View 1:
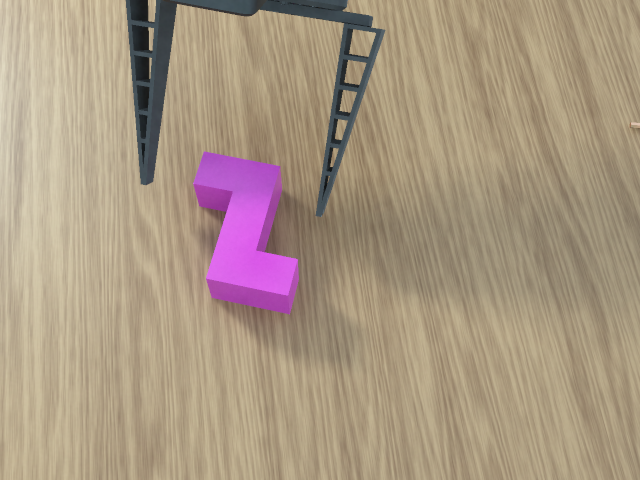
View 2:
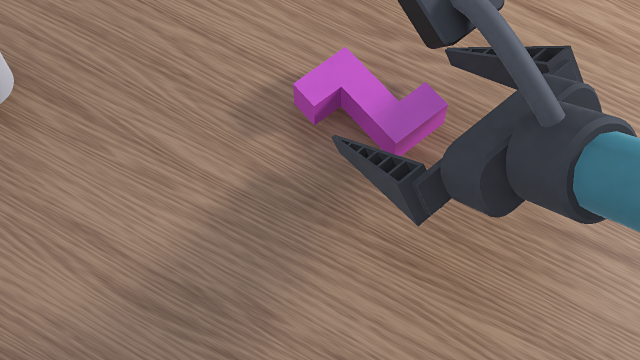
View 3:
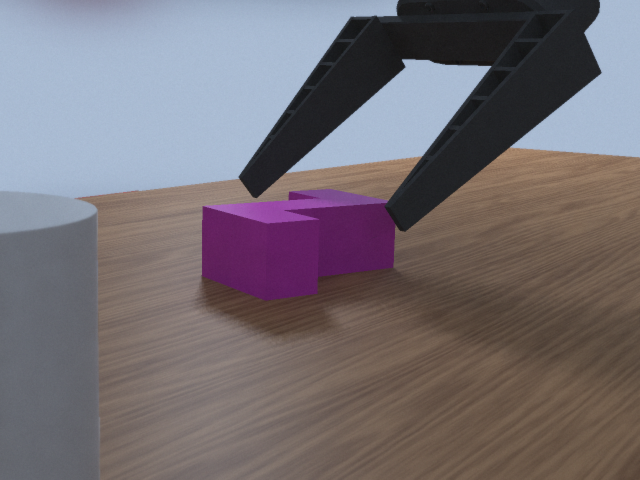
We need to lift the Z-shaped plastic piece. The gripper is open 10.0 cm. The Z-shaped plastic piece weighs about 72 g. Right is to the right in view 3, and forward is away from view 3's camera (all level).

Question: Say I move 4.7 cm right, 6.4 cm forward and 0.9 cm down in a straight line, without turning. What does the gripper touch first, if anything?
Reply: Nothing
